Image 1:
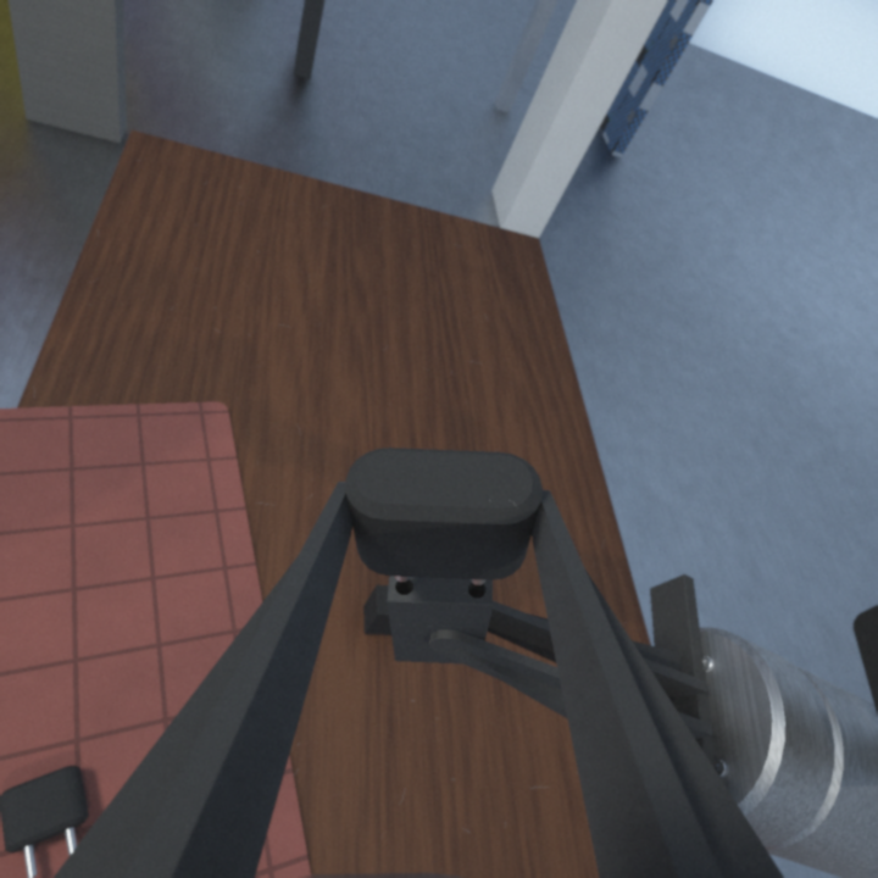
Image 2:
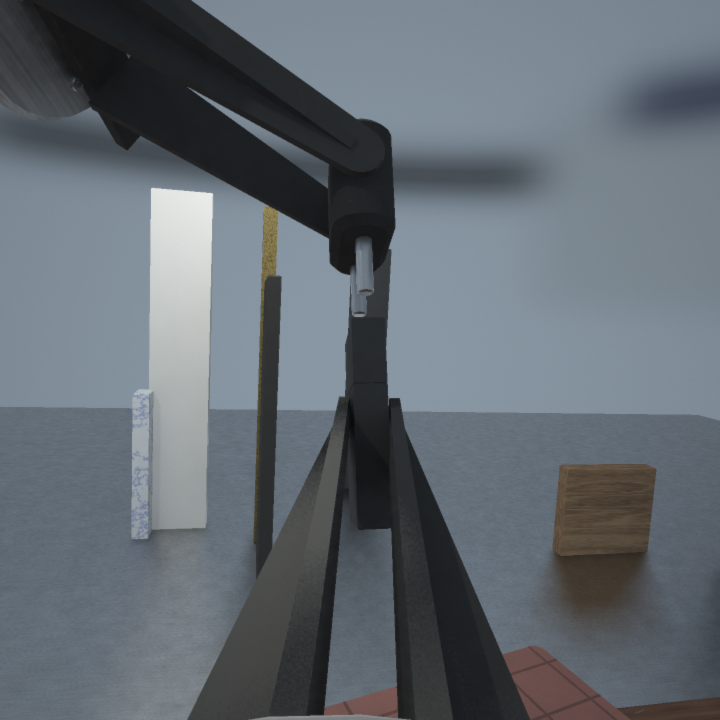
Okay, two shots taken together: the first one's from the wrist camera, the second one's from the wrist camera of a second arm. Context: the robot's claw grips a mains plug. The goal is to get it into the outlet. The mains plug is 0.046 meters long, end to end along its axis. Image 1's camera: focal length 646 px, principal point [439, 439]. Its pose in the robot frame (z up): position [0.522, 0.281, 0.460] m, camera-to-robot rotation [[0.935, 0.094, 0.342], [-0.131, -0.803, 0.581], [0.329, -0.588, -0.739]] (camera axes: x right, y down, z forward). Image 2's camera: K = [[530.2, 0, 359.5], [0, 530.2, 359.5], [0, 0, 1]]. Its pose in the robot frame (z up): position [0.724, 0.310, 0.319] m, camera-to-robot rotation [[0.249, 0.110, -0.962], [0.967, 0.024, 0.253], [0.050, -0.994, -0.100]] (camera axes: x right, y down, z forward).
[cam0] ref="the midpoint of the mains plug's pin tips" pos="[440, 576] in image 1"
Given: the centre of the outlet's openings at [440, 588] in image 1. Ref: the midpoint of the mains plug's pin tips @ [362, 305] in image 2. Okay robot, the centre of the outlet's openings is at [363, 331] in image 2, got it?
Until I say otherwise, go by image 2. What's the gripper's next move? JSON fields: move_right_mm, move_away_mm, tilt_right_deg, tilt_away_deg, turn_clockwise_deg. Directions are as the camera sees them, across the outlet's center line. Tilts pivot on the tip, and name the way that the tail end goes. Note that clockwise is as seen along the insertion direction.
{"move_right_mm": 0.0, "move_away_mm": -0.2, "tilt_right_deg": 0, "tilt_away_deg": 0, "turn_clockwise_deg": 0}
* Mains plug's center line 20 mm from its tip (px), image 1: [441, 539]
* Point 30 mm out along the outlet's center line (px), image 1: [442, 534]
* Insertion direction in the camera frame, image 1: [-0.01, 0.59, 0.81]
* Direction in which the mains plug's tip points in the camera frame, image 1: [-0.01, 0.59, 0.81]
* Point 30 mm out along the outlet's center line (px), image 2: [359, 229]
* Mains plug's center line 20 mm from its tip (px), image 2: [359, 238]
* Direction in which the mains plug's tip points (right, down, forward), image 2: [0.03, 0.98, -0.21]
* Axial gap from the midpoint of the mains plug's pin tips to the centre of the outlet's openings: 7.5 mm
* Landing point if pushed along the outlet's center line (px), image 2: [363, 331]
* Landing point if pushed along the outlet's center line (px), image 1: [439, 587]
